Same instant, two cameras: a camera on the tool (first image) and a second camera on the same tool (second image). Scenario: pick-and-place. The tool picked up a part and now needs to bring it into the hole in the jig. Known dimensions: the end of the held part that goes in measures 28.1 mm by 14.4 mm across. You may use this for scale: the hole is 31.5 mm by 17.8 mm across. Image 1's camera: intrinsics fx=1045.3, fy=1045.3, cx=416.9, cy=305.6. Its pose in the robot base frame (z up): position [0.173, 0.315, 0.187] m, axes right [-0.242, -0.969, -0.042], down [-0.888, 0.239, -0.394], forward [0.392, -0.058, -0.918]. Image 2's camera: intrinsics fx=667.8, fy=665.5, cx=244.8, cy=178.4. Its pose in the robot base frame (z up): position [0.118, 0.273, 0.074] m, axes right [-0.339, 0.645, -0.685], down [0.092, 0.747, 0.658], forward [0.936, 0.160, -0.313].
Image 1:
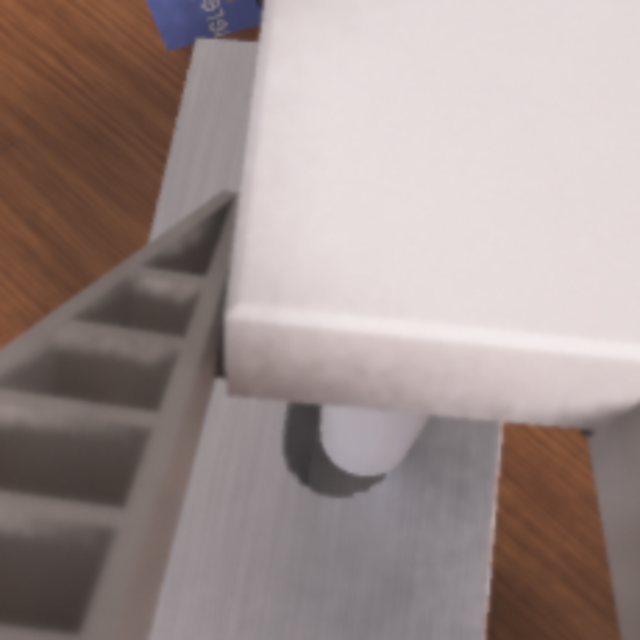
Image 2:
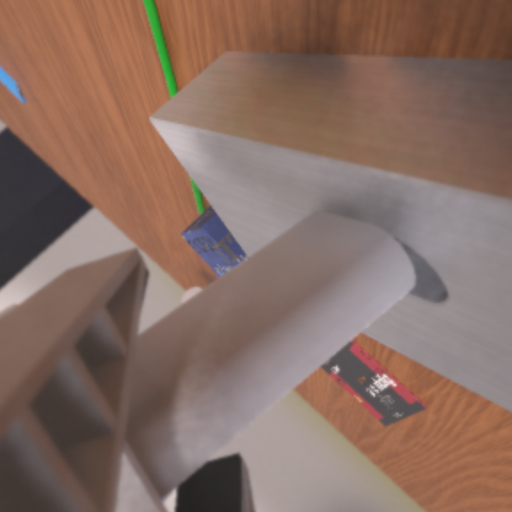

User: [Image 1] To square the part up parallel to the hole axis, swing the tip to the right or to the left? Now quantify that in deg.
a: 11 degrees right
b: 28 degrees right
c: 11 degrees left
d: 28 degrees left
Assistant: a

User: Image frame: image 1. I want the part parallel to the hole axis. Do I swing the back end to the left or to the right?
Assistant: left

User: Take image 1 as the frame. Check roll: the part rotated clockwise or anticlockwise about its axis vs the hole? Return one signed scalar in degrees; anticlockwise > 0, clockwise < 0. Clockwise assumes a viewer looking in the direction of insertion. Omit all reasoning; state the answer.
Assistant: +4

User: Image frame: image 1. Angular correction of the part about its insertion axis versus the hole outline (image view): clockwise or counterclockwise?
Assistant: clockwise

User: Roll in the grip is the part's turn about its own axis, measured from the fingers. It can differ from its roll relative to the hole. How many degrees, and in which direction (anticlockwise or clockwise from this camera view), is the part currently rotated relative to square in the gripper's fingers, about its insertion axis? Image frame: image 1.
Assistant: 4°, anticlockwise

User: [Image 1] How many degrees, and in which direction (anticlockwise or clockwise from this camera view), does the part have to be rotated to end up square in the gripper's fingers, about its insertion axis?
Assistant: 4°, clockwise

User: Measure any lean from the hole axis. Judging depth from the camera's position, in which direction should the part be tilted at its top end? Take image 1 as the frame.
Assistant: Away from the camera's position

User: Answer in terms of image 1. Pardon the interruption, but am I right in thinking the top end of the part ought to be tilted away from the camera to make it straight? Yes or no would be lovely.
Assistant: Yes
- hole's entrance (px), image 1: (346, 397)
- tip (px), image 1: (369, 388)
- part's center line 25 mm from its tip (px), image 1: (390, 333)
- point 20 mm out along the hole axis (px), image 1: (332, 353)
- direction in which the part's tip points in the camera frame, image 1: [-0.16, 0.37, 0.92]
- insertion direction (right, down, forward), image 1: [0.04, 0.39, 0.92]
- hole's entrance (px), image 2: (376, 258)
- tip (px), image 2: (357, 249)
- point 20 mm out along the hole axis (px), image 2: (305, 336)
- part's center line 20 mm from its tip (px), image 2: (276, 311)
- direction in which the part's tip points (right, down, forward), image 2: [0.77, -0.50, 0.40]
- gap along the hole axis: 2 mm
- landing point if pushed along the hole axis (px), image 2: (363, 243)
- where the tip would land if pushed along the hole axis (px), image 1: (370, 391)
